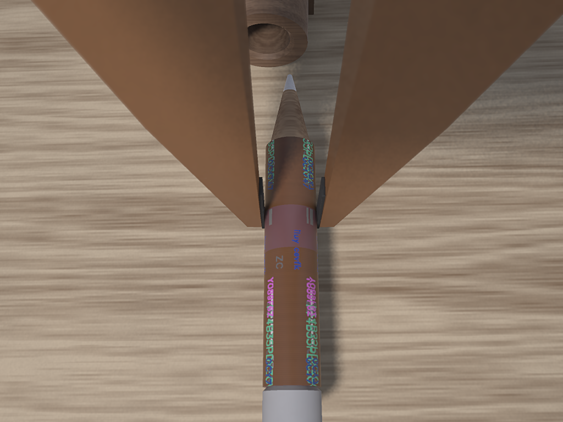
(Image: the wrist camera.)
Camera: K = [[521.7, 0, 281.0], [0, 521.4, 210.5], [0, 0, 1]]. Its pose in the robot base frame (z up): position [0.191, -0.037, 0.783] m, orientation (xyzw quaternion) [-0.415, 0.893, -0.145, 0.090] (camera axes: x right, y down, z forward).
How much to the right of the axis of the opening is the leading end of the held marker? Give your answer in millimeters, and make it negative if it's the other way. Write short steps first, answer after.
Leading end at [289, 75], opening at [265, 42]
Gap along the axis ≈ 11.6 mm
Pushed straight in, it lands at [290, 42]
Its miss has a component of 24.6 px to the right
Scale that way ≈ 3.34 px/mm
Offset = 24.6 / 3.34 = 7.4 mm
=> 7.4
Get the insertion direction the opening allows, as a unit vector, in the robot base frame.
[0.75, -0.66, 0.00]
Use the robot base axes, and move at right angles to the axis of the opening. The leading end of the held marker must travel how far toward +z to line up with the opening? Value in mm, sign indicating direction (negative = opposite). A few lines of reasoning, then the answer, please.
Move to the right ≈ -7.3 mm, along [-0.66, -0.75, -0.07]
Move away from the viewer ≈ 0.3 mm, along [0.04, 0.05, -1.00]
z: -7.3 × -0.07 + 0.3 × -1.0 = 0.2 mm
=> 0.2
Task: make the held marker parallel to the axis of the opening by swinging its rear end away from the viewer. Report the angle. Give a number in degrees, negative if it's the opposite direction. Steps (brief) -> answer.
Leading end at [289, 75]
50 mm back along its center line: [290, 238]
If it were straight, that would be at [286, 240]
The difference has a component of 2.2 px toward the viewer
At about 1.1 px/mm, that's 2.2 / 1.1 = 2.0 mm
Its rear end leans asin(2.0 / 50) = 2° that way, so its leading end points away from the viewer
=> 2
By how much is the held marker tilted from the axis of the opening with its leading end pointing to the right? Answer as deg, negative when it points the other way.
-1
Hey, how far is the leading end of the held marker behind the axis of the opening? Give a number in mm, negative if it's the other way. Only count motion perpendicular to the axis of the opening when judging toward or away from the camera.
-0.3
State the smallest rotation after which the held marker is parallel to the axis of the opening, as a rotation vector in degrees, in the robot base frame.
[-1, -2, -1]
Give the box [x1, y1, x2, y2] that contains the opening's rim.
[241, 26, 289, 57]
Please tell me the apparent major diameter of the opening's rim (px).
49 px
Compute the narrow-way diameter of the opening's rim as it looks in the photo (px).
31 px
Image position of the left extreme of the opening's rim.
[241, 41]
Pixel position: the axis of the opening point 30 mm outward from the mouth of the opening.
[262, 131]
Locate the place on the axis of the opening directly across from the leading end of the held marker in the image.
[264, 75]
